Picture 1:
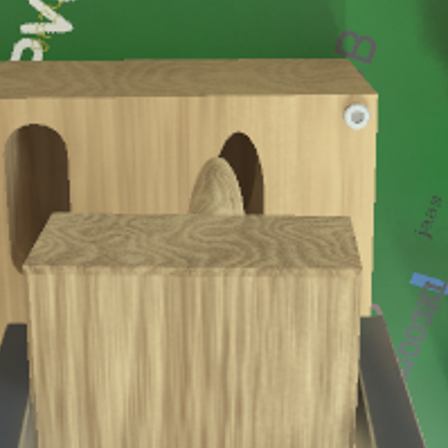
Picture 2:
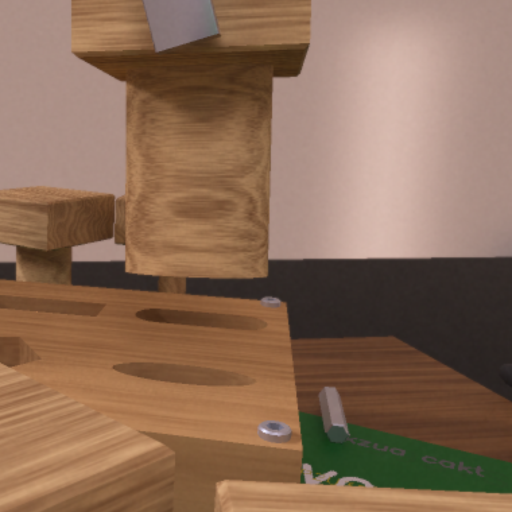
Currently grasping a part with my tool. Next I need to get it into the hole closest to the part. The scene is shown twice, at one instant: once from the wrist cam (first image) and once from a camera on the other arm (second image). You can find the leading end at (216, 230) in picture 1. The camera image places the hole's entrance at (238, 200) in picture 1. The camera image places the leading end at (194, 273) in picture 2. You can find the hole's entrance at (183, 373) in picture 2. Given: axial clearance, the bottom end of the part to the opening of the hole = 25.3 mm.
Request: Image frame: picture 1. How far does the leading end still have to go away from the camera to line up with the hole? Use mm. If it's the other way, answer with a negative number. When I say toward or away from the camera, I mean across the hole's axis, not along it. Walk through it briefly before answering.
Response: Picture 1: leading end at (216, 230), hole at (238, 200)
Picture 2: leading end at (194, 273), hole at (183, 373)
Let g be the gap along the axis, d the offset away from picture 1's camera, and s the offset to the right in picture 1
s ≈ -6.2 mm
In picture 1 it looks 6.4 mm out along the axis: 0.33 g + 0.94 d + 0.04 s = 6.4
In picture 2 it looks 25.9 mm out along the axis: 0.94 g - 0.35 s = 25.9
Solving: g = 25.2 mm, d = -1.8 mm
Answer: 1.8

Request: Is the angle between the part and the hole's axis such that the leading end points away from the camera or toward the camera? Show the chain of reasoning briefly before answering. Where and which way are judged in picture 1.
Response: Leading end at (216, 230)
50 mm back along its center line: (203, 337)
If it were straight, that would be at (221, 327)
The difference has a component of 8.5 px away from the camera
At about 4.95 px/mm, that's 8.5 / 4.95 = 1.7 mm
Its rear end leans asin(1.7 / 50) = 2° that way, so its leading end points toward the camera
Answer: toward
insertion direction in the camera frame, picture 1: [-0.08, -0.24, 0.97]
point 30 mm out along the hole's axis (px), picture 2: (188, 260)
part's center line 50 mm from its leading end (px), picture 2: (197, 77)
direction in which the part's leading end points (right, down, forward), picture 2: [0.00, 0.99, 0.10]
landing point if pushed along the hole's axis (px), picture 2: (190, 366)
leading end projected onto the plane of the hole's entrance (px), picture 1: (214, 196)
